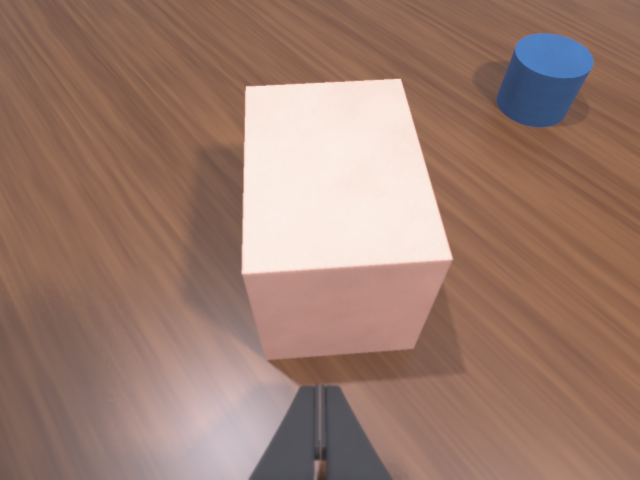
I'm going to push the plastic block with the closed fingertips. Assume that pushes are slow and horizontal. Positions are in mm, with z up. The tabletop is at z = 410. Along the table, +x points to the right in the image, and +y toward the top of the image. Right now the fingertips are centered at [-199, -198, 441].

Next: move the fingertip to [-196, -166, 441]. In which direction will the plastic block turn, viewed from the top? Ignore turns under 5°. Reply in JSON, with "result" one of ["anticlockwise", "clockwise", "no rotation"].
{"result": "no rotation"}

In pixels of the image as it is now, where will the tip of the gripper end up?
[328, 291]

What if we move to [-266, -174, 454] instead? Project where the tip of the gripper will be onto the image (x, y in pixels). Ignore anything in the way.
[90, 293]

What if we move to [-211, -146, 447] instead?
[284, 230]

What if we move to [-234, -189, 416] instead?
[218, 387]

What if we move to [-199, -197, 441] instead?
[319, 386]

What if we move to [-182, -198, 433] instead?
[376, 398]
